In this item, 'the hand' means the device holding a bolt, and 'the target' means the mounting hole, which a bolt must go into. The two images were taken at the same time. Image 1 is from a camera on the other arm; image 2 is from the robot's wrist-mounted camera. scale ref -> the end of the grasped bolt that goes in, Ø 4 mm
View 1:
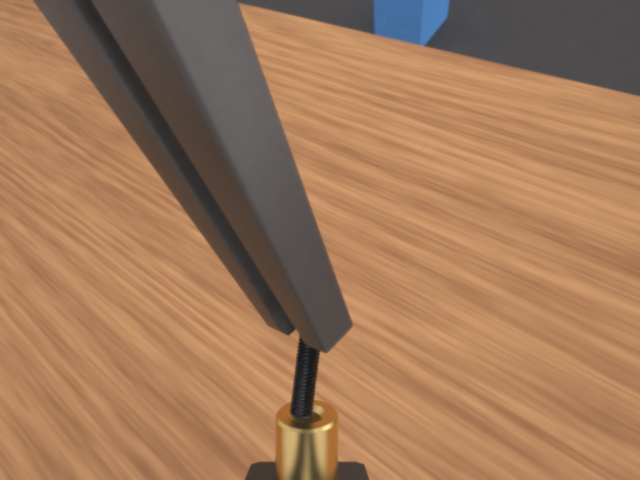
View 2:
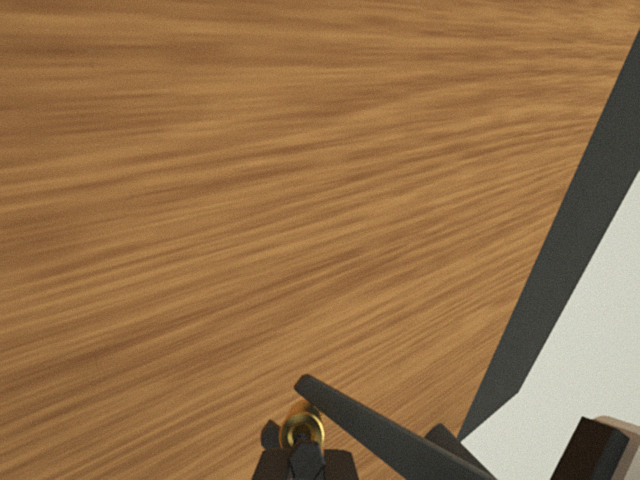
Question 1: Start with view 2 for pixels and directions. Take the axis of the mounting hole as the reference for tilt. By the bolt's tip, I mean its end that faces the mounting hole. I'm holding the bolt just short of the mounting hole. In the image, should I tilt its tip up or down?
Up
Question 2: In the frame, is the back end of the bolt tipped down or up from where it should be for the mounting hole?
up
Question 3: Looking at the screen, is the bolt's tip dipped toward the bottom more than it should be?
Yes
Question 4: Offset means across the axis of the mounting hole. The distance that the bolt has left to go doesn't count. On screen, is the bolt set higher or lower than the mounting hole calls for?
lower
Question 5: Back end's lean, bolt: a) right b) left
a
